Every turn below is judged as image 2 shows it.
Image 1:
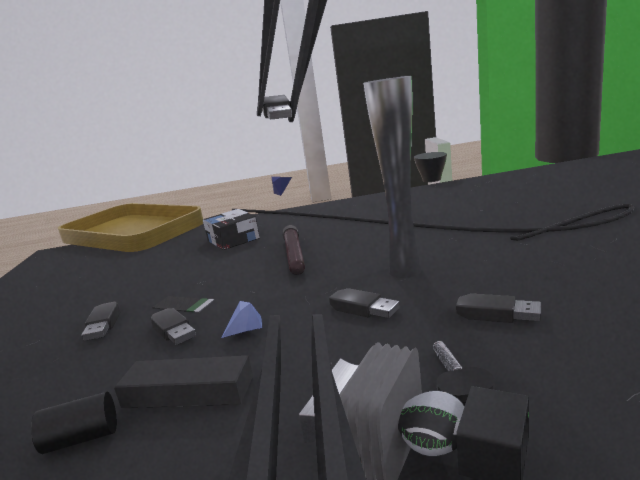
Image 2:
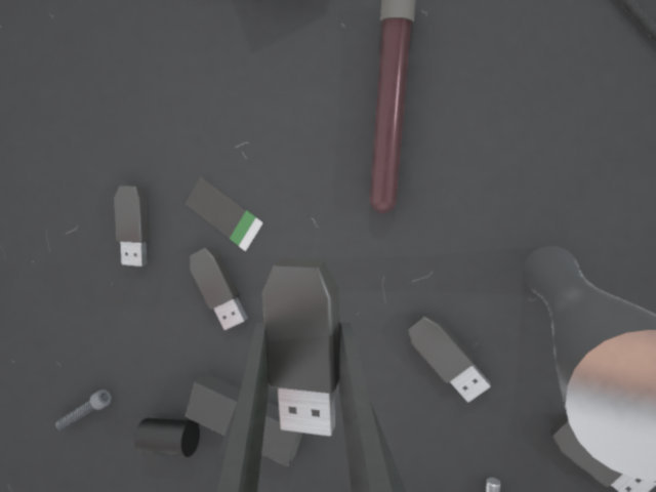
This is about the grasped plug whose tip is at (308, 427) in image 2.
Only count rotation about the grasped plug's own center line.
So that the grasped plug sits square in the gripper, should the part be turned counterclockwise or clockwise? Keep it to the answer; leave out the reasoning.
Counterclockwise

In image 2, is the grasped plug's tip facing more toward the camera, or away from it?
Away
